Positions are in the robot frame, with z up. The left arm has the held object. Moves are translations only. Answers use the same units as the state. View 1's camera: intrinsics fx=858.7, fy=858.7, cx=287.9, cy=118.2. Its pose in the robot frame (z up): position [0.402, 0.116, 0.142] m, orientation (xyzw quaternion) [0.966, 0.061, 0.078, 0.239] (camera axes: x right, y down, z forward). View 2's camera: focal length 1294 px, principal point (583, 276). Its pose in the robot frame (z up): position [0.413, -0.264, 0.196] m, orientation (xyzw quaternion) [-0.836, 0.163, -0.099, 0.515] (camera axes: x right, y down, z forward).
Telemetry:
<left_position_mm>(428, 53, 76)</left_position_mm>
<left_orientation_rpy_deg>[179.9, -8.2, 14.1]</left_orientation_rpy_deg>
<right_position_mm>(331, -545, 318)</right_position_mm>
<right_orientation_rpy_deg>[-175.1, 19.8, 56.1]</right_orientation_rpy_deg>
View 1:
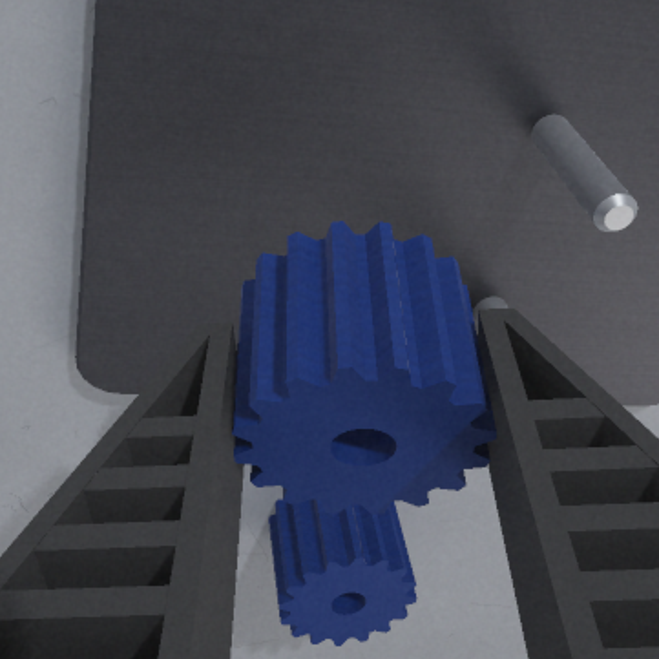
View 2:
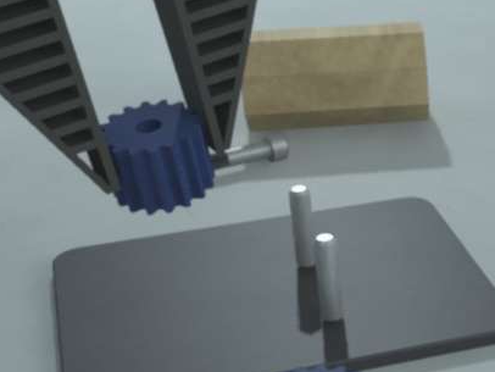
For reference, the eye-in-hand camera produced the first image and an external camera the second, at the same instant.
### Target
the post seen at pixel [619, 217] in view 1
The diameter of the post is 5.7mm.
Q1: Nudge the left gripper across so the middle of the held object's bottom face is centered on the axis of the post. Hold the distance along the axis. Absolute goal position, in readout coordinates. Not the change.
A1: (462, 60, 76)
